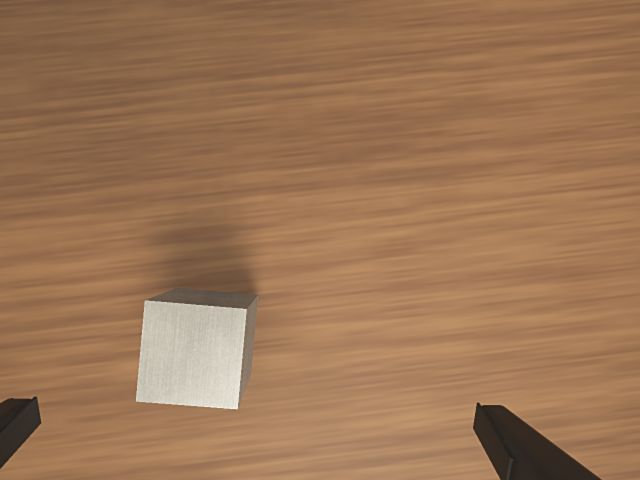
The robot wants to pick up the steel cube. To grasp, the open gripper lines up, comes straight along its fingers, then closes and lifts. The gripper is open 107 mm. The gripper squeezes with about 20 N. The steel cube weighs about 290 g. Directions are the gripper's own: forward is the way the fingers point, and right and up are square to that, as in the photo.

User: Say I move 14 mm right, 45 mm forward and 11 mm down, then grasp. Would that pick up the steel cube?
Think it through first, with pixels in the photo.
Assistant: Open fingertips: (165, 352) and (462, 357)
Their height above the table: 22 mm
Way in: a finger hits the steel cube at (152, 381).
Answer: No

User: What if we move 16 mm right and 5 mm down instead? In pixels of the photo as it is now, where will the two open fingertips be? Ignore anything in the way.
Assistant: (109, 427) and (534, 432)

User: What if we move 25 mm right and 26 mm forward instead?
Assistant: (176, 354) and (520, 360)

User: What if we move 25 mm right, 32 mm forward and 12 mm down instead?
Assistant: (185, 377) and (508, 382)

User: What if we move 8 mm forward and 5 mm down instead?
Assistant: (60, 404) and (461, 410)

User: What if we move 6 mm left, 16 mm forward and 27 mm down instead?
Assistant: (64, 450) and (422, 454)
